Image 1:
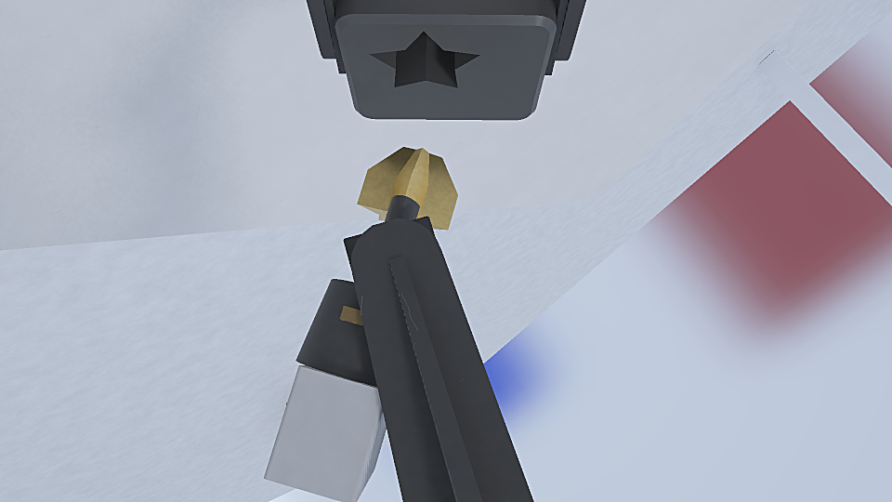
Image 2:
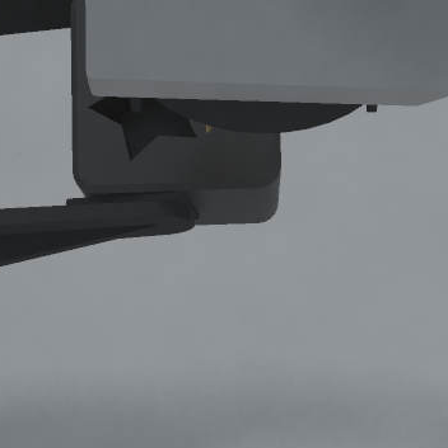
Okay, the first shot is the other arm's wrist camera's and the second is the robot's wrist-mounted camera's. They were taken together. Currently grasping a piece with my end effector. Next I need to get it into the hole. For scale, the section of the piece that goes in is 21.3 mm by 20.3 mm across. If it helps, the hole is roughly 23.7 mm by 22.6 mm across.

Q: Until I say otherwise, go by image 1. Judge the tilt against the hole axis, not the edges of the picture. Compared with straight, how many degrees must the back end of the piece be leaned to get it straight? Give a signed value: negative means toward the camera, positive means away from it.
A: -8°
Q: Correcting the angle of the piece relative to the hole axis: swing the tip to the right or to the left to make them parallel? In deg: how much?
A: 15° left
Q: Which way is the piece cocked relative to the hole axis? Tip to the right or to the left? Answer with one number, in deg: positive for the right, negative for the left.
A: 15
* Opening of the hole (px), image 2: [147, 105]
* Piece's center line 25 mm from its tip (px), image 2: [237, 63]
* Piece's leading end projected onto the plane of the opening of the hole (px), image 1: [423, 99]
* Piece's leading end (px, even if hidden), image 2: [221, 79]
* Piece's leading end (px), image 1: [422, 154]
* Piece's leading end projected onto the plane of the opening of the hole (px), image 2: [223, 105]
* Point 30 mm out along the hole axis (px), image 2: [129, 45]
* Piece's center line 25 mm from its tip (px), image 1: [392, 256]
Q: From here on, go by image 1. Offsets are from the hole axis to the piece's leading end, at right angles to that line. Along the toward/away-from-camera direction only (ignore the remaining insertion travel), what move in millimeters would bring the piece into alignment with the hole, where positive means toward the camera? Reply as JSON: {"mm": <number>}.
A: {"mm": 15.8}
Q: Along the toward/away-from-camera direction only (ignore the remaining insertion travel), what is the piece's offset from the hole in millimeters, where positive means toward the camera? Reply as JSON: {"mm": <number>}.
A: {"mm": -15.8}
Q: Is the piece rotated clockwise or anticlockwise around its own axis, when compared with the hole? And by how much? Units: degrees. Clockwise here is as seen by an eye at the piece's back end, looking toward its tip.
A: 2° clockwise
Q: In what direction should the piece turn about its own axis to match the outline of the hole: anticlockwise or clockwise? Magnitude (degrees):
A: 2° anticlockwise
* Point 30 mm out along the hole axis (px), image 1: [422, 193]
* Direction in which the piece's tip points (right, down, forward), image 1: [0.27, -0.95, 0.16]
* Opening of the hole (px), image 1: [425, 64]
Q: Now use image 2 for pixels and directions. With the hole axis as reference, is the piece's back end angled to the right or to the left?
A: Right
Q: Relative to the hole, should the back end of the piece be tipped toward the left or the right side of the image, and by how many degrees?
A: Toward the left side, 5 degrees
